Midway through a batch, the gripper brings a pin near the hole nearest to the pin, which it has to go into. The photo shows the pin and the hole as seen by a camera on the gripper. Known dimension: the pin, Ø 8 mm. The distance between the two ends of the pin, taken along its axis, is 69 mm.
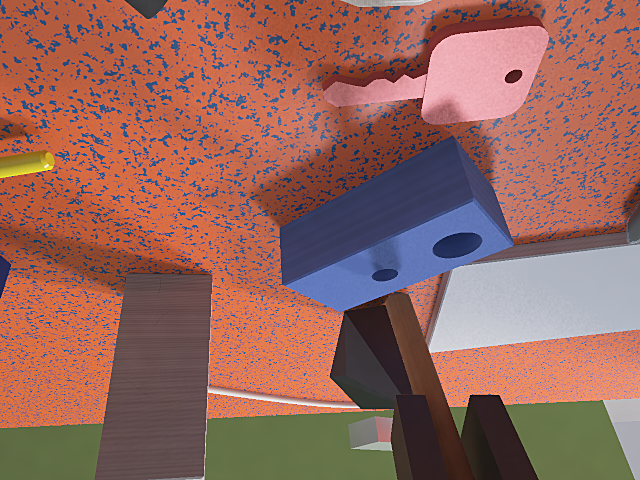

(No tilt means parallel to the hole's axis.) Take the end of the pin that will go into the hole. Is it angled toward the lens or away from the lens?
Away from the lens
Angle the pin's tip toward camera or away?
toward
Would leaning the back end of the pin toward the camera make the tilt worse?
Yes
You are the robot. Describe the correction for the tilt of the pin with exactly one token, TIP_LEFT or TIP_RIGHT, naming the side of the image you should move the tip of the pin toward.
TIP_RIGHT
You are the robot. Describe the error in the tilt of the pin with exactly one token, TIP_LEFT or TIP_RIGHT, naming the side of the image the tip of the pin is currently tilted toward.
TIP_LEFT
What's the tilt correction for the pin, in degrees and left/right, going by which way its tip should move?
7° right
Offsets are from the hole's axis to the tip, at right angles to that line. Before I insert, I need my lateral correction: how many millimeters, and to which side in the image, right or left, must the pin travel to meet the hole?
2.2 mm, left
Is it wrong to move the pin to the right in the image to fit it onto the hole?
Yes
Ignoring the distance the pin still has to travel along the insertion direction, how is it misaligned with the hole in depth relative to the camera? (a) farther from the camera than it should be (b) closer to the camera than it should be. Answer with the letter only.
a
